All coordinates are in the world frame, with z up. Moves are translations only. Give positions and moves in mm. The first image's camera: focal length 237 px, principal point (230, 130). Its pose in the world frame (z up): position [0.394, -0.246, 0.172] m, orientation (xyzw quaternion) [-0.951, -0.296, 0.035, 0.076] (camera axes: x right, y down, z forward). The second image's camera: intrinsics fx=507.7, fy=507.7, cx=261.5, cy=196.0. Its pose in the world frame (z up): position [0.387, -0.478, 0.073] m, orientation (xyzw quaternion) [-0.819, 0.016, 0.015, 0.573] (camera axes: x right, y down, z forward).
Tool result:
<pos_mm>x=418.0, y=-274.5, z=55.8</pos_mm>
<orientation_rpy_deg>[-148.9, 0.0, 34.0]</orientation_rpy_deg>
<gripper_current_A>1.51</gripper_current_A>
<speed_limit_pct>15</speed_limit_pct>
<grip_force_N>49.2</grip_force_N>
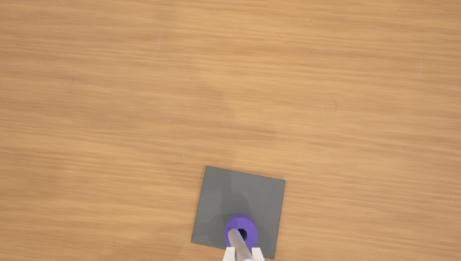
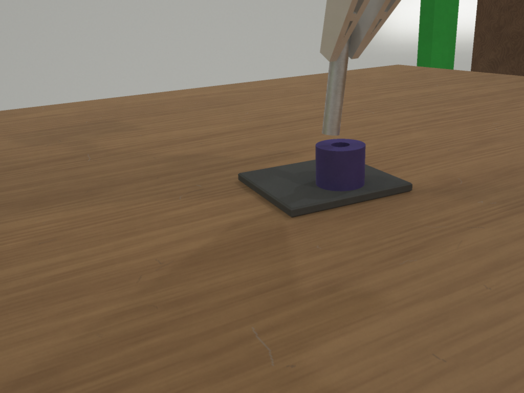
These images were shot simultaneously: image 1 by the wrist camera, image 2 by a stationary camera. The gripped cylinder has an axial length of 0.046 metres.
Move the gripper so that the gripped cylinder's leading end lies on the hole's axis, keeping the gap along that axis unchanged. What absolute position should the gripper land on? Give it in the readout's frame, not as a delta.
x=422.2, y=-273.3, z=55.8

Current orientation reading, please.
[-148.9, 0.0, 34.0]
